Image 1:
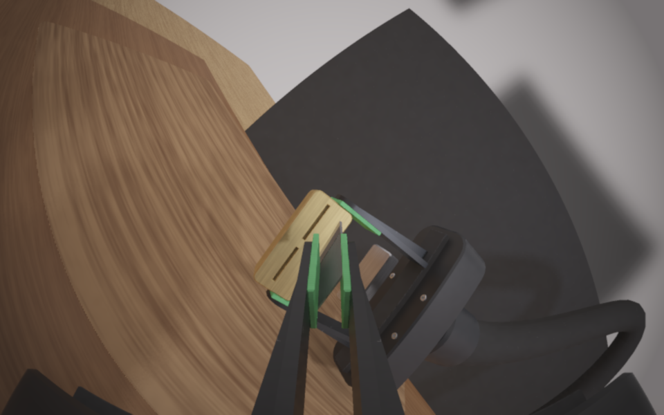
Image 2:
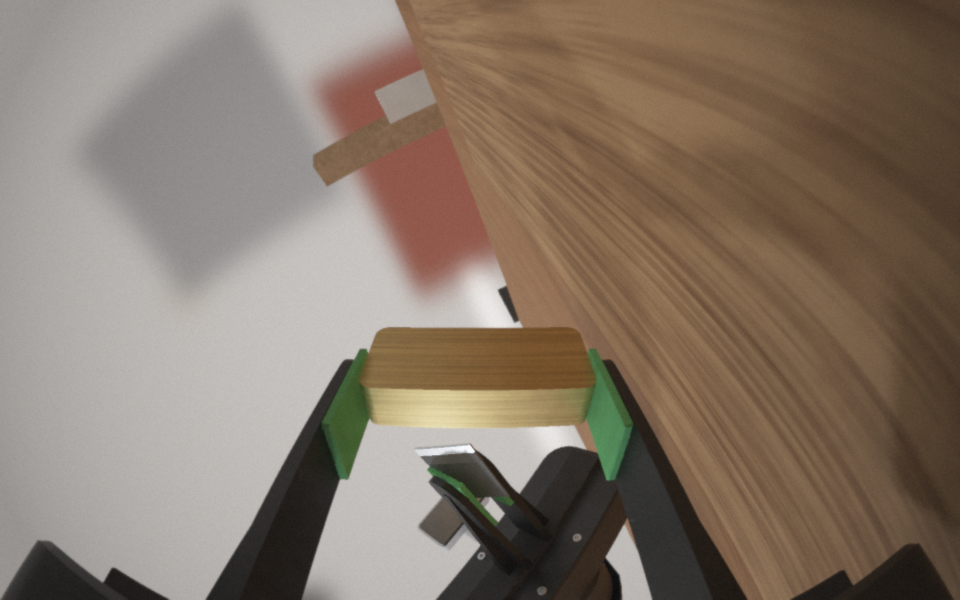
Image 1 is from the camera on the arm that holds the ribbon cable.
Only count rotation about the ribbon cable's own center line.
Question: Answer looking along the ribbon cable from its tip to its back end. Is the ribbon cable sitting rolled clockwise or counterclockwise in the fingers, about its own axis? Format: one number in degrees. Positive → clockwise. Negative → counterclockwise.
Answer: -27.8

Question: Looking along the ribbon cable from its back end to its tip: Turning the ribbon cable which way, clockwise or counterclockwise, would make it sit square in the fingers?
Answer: counterclockwise
